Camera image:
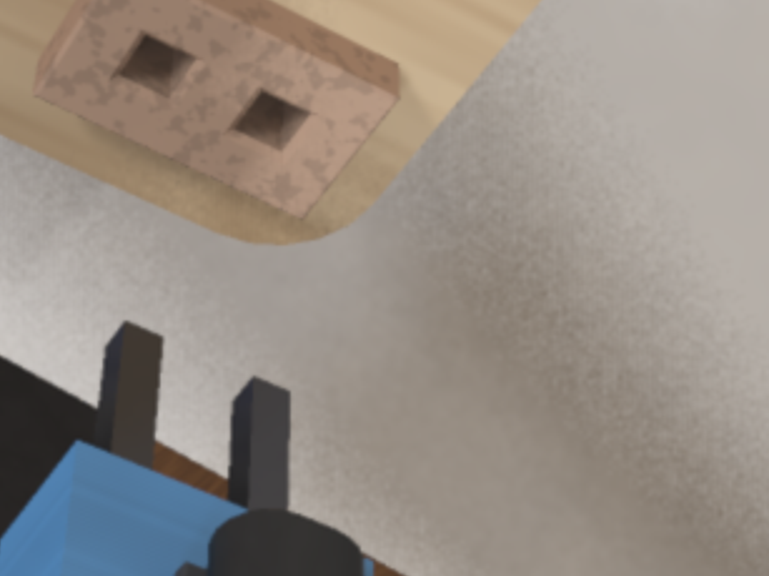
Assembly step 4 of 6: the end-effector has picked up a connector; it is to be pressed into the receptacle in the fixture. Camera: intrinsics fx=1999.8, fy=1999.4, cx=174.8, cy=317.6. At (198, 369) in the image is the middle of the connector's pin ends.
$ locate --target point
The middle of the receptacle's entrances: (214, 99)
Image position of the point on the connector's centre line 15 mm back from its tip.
(189, 506)
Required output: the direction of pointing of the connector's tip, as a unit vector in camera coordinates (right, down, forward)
[0.06, -0.69, 0.73]
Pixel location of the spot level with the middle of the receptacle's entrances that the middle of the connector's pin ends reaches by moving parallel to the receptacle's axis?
(212, 150)
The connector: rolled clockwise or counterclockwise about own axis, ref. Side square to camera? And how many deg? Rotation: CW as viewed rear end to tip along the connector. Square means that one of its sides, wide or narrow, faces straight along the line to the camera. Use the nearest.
clockwise, 26 deg
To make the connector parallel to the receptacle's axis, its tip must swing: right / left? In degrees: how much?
0 deg
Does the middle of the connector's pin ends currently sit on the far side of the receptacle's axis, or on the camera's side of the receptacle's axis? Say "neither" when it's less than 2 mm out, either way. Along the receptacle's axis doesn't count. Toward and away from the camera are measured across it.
far side
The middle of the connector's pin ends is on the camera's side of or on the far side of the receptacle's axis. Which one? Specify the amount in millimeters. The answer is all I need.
far side, 6.0 mm
